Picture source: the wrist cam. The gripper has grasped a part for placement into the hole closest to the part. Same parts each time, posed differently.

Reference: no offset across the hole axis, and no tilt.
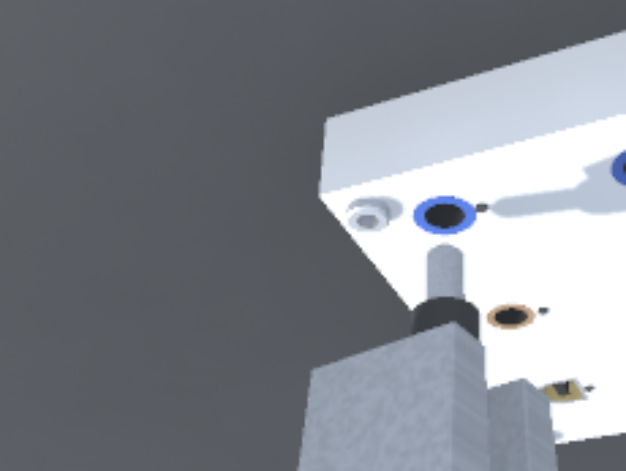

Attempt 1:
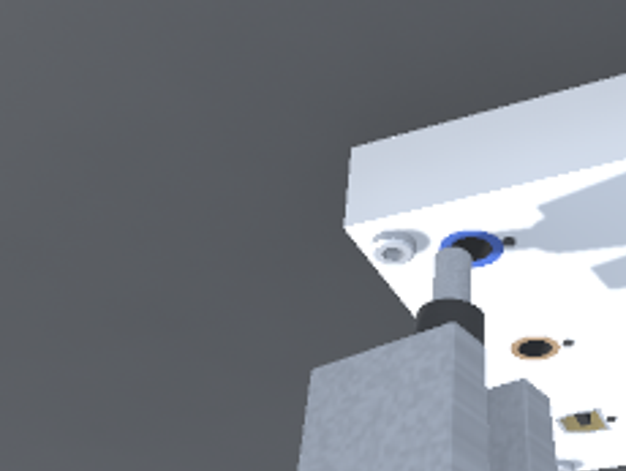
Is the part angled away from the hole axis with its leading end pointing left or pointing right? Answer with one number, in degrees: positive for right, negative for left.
2
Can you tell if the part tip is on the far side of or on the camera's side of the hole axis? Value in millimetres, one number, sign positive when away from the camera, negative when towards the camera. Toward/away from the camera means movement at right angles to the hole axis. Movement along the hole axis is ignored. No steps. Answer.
-0.4
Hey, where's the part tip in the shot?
(453, 253)
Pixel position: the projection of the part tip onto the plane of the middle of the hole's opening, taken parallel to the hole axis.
(453, 247)

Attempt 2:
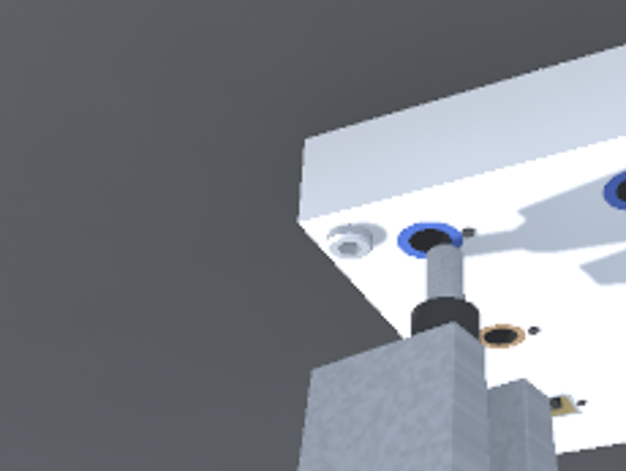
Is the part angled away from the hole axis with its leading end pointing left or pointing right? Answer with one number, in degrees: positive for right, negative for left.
1
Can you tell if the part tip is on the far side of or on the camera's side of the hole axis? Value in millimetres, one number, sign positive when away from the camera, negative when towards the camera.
2.5
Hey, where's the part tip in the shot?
(445, 251)
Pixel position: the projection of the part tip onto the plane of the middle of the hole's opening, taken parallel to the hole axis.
(445, 250)

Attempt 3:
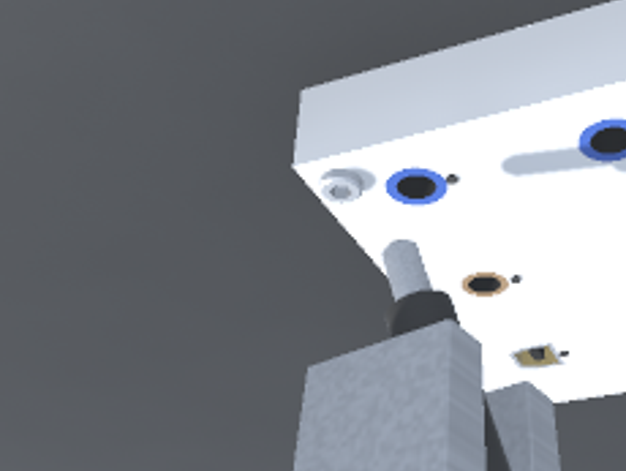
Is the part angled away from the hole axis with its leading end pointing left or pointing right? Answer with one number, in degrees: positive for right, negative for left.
-16
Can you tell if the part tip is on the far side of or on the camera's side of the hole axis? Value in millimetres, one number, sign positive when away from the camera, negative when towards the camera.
-1.8
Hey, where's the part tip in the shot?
(398, 247)
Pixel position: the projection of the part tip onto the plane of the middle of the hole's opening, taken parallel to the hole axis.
(400, 179)
